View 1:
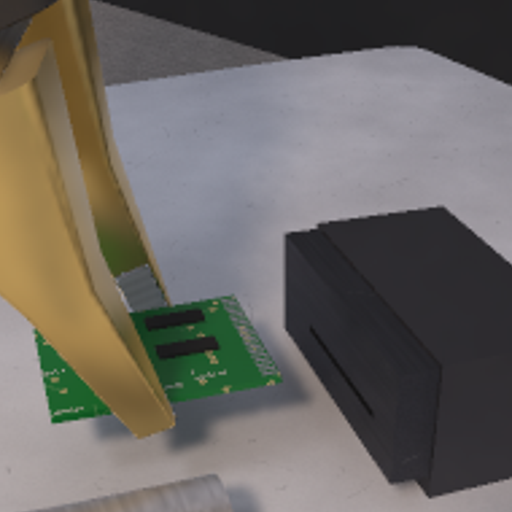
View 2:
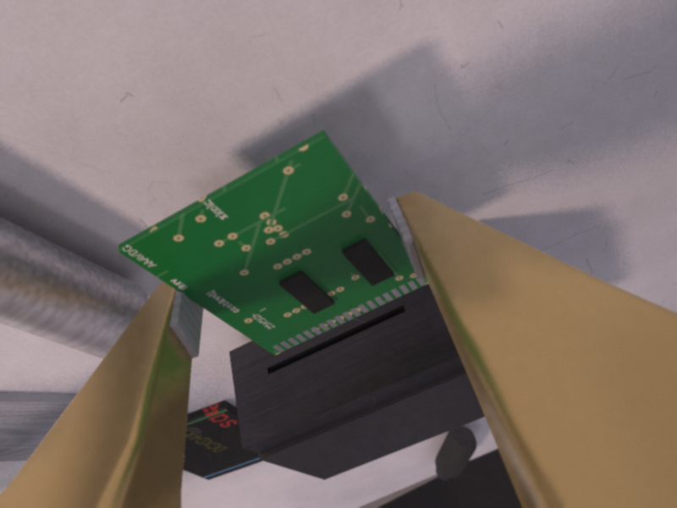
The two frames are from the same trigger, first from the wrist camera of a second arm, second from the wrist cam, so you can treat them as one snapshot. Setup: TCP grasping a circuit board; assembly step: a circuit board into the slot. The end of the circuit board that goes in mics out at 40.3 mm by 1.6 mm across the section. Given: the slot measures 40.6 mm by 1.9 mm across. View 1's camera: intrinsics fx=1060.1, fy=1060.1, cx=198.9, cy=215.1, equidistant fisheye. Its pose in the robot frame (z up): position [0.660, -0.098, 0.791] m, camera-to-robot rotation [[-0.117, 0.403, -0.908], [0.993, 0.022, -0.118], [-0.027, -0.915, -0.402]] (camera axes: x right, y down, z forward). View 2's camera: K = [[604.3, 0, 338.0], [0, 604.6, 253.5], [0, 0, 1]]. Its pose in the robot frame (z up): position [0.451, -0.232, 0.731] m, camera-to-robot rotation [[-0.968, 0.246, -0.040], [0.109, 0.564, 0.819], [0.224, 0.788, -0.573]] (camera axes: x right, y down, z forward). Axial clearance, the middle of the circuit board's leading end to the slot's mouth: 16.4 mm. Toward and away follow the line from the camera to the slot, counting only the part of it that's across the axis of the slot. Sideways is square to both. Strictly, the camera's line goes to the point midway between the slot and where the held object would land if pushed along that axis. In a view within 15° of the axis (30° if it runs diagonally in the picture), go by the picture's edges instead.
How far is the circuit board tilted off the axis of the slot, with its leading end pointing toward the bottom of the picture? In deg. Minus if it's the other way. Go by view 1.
-1
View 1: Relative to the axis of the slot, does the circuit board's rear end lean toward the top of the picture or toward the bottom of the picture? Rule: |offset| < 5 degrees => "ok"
ok
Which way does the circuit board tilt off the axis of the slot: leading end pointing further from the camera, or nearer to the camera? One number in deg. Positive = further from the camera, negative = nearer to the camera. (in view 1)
-2
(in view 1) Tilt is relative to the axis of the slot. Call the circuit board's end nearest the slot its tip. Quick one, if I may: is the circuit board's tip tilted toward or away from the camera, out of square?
Toward
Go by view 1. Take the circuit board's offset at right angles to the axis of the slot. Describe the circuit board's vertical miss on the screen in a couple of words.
Too far up
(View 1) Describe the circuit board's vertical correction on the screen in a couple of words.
Move it down
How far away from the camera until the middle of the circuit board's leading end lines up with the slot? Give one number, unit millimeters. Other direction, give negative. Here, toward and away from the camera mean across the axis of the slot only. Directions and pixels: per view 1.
-7
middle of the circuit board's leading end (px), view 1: (256,335)
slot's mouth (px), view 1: (339,369)
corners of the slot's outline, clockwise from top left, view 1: (310,324), (373,412), (373,419), (310,331)
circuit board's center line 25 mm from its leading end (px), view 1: (152,354)
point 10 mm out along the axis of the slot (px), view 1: (298,376)
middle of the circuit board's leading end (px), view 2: (350,317)
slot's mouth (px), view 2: (333,340)
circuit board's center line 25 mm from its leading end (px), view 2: (295,265)
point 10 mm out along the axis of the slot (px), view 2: (314,327)
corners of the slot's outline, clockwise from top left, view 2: (267,368), (403,305), (405,311), (268,374)
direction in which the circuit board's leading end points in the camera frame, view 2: [0.44, 0.47, 0.76]
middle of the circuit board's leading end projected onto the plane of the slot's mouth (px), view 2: (379,340)
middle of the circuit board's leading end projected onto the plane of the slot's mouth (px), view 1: (322,325)
